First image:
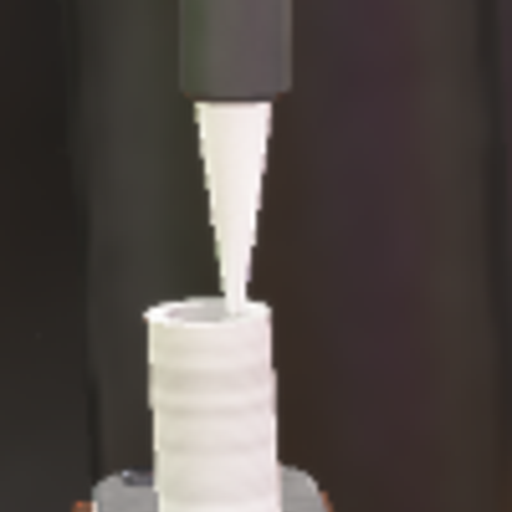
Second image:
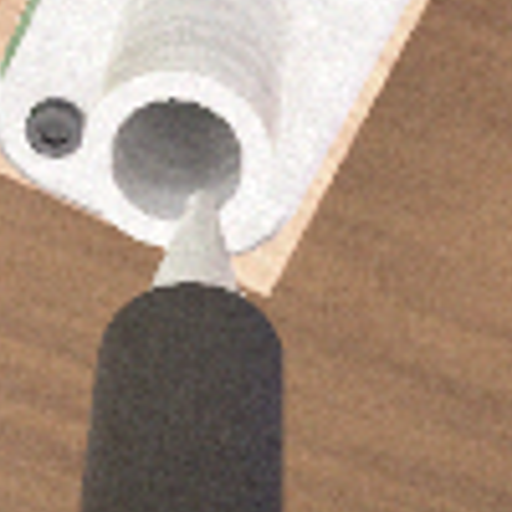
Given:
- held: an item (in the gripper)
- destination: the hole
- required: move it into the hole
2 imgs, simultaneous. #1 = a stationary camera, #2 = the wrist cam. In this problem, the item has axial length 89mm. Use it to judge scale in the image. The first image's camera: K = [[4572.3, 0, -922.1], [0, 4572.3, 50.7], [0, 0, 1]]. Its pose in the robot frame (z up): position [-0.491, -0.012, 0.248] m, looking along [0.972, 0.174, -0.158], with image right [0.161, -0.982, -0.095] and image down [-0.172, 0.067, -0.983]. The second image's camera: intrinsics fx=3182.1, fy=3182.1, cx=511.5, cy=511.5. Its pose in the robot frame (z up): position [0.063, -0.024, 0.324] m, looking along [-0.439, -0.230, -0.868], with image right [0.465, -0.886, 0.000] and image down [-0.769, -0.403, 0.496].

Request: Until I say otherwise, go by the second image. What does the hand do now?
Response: Tilt the item's back end 3.2 degrees left, pivoting on its tip. Shift the item 2 mm left and 2 mm closer to the camera. Then guide it straight in.
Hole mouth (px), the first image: (207, 312)
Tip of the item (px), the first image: (234, 313)
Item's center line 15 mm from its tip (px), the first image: (234, 168)
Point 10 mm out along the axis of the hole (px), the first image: (202, 217)
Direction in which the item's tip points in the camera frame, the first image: [0.04, 0.99, 0.14]
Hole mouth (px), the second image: (176, 161)
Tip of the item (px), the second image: (201, 201)
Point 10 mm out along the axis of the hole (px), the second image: (161, 226)
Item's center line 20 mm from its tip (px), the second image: (192, 340)
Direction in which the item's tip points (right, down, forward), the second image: [-0.06, -0.50, 0.87]
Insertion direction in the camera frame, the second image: [0.00, -0.50, 0.87]
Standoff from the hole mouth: 0 mm
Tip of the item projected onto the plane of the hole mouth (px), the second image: (202, 199)
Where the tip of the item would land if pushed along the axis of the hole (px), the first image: (234, 314)
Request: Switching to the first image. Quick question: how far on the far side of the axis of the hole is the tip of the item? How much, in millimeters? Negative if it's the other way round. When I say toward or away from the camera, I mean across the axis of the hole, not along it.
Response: -2
